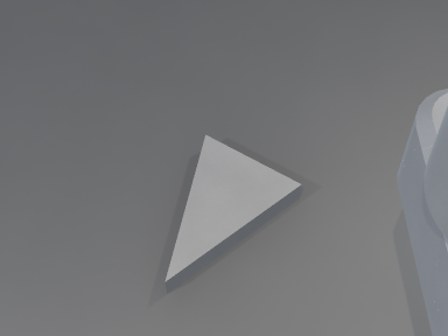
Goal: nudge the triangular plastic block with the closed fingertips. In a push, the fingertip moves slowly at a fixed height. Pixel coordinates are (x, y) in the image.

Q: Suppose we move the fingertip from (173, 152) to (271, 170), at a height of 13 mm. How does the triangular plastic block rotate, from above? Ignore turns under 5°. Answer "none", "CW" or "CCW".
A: CW
